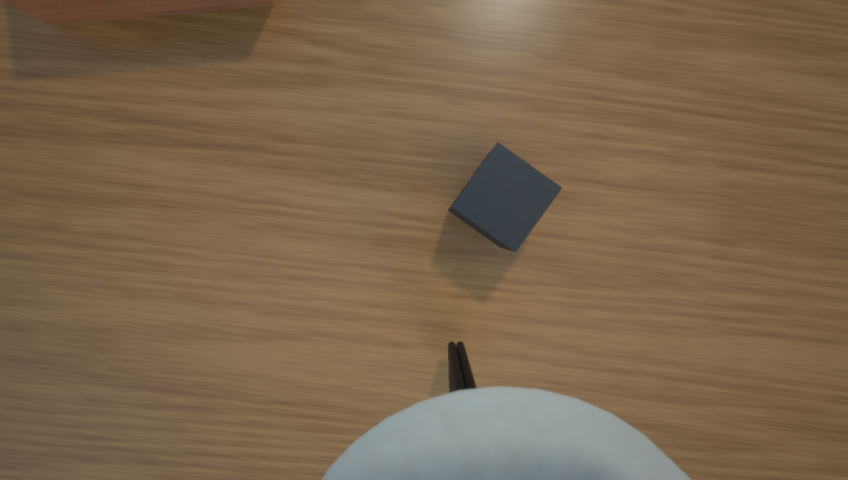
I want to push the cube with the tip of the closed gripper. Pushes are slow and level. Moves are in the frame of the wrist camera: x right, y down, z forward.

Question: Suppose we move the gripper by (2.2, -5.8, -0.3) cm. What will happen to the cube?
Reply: It slides, and turns counterclockwise by about 25° (seen from above).
